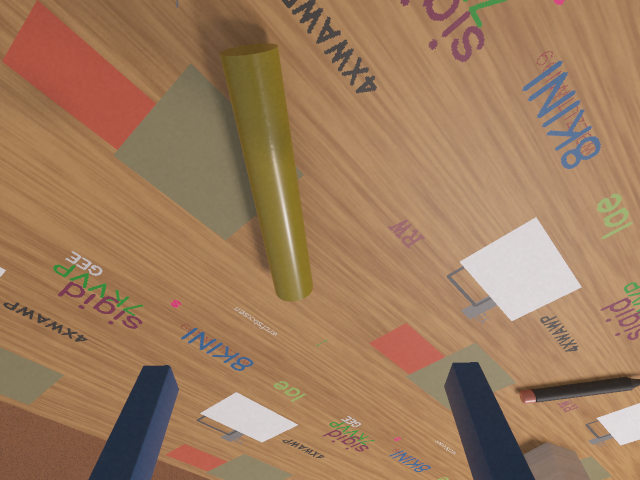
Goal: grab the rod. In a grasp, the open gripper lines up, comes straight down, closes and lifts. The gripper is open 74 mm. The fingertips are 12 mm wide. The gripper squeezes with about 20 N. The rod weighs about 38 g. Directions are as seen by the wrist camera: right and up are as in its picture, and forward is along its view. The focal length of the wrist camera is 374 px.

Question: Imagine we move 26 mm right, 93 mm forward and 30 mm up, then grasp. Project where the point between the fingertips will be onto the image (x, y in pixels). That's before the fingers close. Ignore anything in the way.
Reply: (366, 253)

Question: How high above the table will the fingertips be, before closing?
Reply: 9 mm

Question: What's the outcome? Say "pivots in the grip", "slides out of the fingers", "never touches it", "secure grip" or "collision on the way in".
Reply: collision on the way in

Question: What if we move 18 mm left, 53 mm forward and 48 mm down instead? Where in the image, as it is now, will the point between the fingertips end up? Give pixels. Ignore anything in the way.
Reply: (270, 445)

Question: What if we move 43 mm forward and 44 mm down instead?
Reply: (314, 451)

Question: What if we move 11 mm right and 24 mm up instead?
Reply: (353, 288)

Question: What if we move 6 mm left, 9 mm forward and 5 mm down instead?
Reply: (294, 382)

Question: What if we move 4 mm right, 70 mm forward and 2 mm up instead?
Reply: (325, 316)

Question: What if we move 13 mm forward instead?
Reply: (313, 361)

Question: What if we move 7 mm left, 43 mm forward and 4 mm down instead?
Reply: (296, 345)
